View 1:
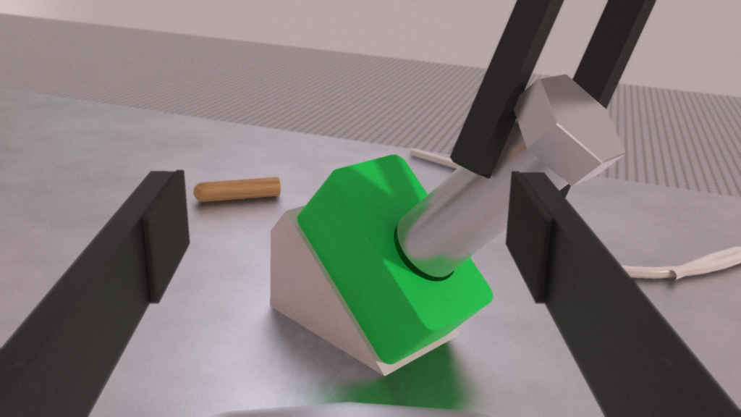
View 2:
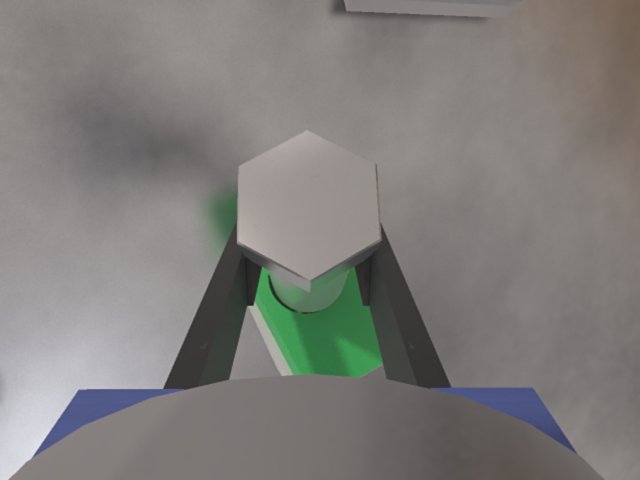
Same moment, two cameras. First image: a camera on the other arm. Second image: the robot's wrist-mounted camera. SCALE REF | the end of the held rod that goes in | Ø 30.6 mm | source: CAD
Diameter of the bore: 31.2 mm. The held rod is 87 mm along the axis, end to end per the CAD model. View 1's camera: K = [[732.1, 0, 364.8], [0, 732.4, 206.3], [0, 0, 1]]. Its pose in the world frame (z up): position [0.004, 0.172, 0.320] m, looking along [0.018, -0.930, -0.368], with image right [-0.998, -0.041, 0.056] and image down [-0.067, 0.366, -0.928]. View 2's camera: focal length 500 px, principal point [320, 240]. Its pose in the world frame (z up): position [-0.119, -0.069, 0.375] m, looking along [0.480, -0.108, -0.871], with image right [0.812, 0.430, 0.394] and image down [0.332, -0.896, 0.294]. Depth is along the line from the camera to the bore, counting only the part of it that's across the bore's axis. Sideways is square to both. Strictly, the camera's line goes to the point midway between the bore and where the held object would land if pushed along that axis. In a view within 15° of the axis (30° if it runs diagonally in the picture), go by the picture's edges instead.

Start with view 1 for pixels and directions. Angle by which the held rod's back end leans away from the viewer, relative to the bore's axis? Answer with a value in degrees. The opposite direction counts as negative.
5

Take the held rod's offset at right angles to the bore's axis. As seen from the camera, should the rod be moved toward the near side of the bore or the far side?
far
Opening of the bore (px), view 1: [425, 248]
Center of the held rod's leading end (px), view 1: [426, 244]
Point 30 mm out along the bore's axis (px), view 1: [467, 210]
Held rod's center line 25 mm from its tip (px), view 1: [465, 212]
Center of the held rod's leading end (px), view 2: [308, 275]
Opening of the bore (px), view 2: [305, 277]
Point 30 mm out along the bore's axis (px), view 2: [312, 258]
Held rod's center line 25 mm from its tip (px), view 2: [308, 261]
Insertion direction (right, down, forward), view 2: [-0.11, 0.30, 0.95]
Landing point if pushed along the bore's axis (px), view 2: [307, 277]
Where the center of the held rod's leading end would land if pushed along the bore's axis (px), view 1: [423, 247]
